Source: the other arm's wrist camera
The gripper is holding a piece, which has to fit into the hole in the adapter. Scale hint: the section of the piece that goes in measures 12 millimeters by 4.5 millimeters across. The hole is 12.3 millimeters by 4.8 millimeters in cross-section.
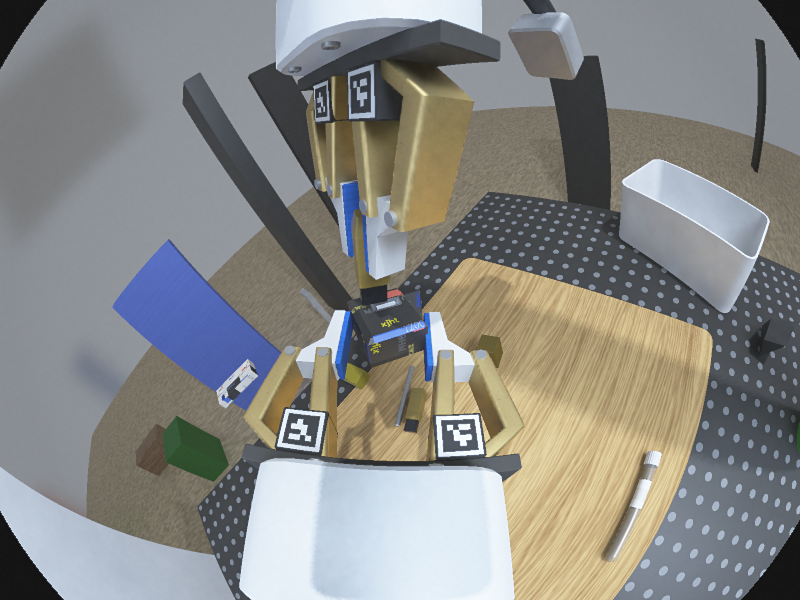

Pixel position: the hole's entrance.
(386, 303)
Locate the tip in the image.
(374, 300)
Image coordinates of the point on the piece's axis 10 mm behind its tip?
(373, 283)
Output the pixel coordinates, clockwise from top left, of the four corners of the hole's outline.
(372, 304), (396, 297), (400, 303), (375, 310)
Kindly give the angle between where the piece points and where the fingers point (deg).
5
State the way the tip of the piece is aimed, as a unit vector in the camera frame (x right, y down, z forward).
[-0.02, 0.77, 0.63]
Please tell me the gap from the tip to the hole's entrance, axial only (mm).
3.1
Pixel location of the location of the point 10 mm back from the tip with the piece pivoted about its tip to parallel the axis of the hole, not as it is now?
(372, 282)
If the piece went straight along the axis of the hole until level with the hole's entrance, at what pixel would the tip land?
(374, 306)
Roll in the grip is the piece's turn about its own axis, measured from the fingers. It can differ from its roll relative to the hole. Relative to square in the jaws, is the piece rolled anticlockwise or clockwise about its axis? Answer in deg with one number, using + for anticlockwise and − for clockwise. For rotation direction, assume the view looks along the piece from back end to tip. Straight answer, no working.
-19
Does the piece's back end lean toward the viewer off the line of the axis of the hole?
Yes
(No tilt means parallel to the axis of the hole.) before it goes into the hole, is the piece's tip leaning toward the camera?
no
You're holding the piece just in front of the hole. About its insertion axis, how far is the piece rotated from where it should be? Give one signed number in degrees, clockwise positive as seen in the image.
+7°
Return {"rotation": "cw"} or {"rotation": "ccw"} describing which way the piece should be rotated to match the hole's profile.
{"rotation": "ccw"}
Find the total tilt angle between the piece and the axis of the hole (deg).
6
